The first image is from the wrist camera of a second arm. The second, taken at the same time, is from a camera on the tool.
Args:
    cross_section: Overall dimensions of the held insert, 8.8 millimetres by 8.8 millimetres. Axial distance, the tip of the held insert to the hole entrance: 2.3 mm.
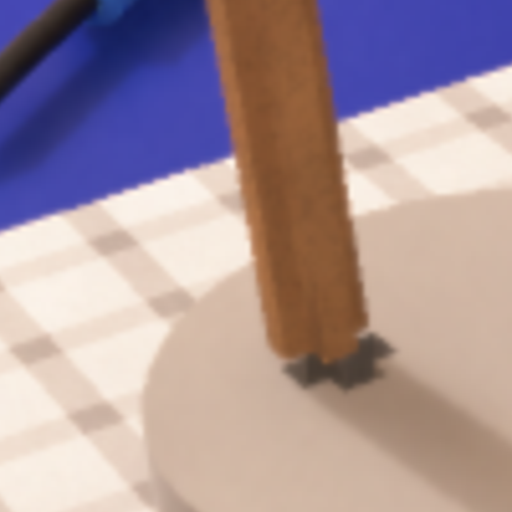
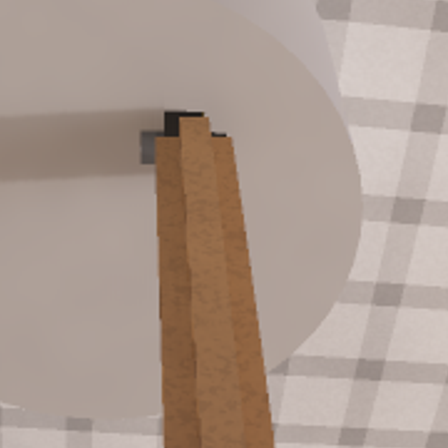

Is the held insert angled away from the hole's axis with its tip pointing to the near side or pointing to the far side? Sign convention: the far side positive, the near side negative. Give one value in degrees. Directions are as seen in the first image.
-1.2

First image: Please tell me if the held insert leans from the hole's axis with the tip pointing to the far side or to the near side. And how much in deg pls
Near side, 1.2°

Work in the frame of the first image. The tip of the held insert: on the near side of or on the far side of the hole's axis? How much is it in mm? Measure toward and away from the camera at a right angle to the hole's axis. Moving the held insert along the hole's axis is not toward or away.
0 mm

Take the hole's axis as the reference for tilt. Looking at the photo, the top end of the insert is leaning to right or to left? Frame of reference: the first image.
left

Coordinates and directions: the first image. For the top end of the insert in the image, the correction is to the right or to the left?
right

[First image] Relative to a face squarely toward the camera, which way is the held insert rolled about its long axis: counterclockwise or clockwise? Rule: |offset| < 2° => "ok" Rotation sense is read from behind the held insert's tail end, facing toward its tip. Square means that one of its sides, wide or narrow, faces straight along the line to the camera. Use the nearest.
Counterclockwise

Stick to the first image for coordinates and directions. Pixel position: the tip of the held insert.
(319, 338)

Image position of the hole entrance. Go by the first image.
(339, 360)

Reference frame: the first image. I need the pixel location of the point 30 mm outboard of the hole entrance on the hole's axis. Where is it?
(303, 66)

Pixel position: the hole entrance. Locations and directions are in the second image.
(183, 148)

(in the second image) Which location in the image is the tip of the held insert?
(193, 149)

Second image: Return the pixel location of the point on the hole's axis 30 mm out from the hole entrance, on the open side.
(183, 309)

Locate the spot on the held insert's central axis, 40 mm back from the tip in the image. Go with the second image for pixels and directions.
(212, 380)

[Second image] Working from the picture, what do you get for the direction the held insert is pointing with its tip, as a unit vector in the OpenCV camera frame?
[-0.02, -0.65, 0.76]

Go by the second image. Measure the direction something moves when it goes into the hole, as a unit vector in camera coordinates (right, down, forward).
[0.02, -0.66, 0.75]

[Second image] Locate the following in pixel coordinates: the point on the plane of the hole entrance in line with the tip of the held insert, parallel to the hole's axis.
(193, 139)

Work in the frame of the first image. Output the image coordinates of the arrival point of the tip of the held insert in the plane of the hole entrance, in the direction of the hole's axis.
(322, 359)

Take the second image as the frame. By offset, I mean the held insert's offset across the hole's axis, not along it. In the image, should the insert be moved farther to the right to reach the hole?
No

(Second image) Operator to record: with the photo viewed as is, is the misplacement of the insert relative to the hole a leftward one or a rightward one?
Rightward
